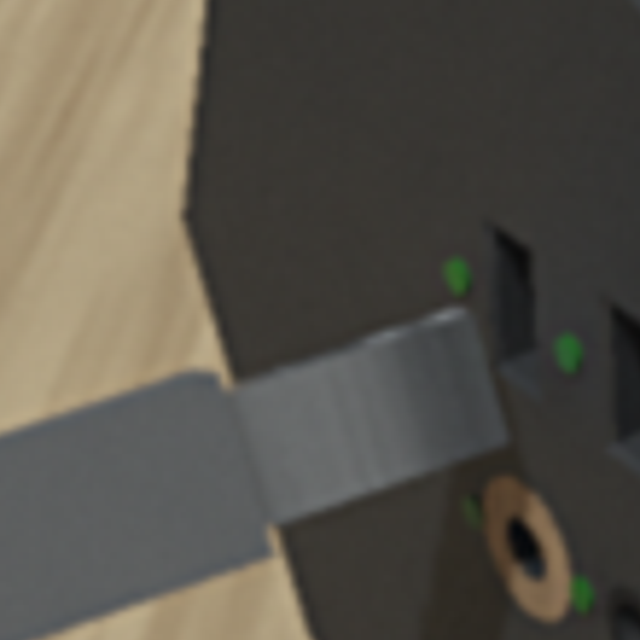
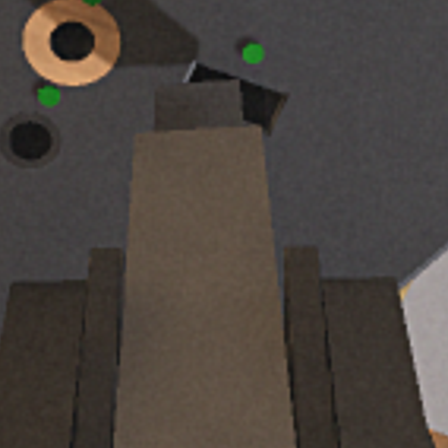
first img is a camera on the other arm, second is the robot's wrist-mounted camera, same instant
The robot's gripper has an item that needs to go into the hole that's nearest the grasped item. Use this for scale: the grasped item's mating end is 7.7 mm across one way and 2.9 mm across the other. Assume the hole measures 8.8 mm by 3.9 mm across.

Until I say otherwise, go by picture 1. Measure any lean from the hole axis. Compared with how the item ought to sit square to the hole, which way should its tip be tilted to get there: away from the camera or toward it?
Away from the camera
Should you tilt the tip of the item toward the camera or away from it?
away
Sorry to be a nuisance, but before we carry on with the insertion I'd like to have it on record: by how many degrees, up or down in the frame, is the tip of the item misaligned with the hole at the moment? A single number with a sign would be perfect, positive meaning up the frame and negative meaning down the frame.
-2°
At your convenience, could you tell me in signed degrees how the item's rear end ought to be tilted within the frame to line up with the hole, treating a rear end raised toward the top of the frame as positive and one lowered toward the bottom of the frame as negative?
-2°
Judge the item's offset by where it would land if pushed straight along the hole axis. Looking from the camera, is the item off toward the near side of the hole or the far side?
Far side
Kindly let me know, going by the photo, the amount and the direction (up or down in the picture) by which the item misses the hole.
Down, 3 mm
